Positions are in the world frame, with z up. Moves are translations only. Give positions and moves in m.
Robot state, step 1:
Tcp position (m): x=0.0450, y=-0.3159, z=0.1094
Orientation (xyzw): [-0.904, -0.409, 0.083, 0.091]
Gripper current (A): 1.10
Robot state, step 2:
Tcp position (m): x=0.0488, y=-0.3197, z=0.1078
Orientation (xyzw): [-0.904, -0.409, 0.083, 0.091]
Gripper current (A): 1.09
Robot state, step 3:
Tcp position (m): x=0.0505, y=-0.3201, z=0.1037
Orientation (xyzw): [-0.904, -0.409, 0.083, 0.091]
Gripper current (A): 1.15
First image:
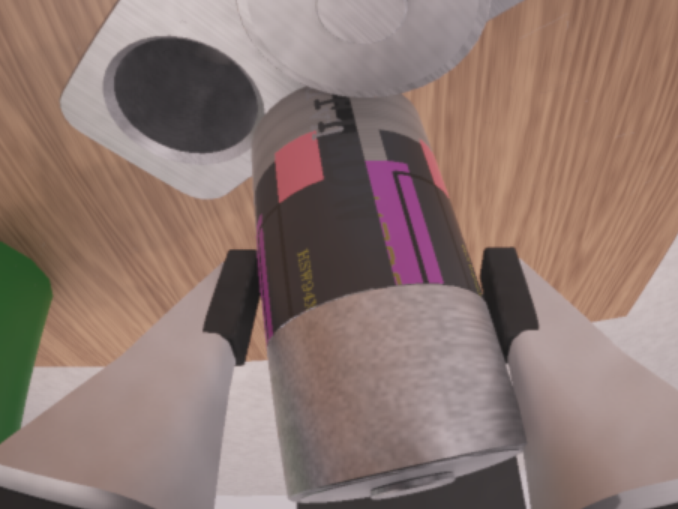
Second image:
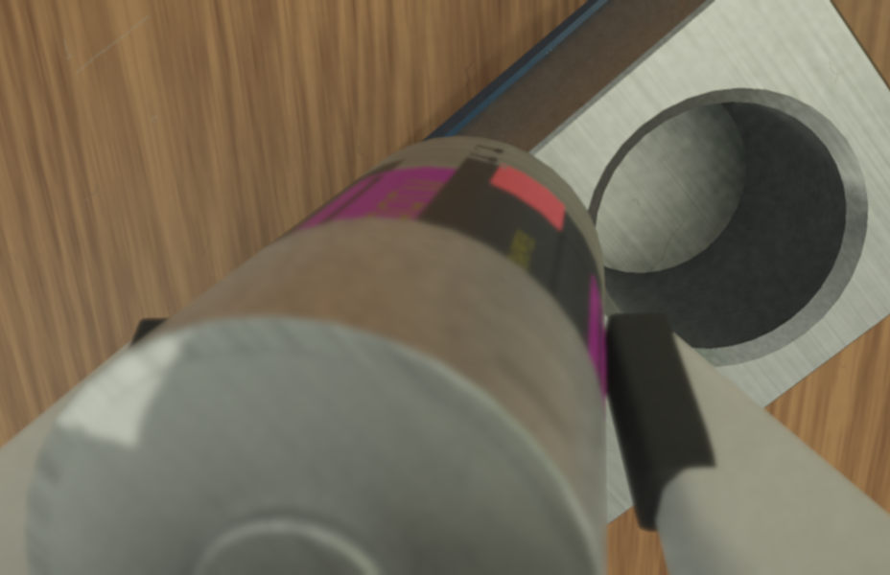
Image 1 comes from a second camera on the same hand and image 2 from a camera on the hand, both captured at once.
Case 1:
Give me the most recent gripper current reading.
1.15 A
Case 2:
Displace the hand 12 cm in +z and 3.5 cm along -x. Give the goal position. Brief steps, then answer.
Now at x=0.0505, y=-0.3201, z=0.1037
Move by x=-0.0350, y=0.0000, z=0.1200
x: 0.0505 - 0.0350 = 0.0155
y: -0.3201 + 0.0000 = -0.3201
z: 0.1037 + 0.1200 = 0.2237
Final answer: x=0.0155, y=-0.3201, z=0.2237
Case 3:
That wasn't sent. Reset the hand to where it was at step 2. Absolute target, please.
x=0.0488, y=-0.3197, z=0.1078
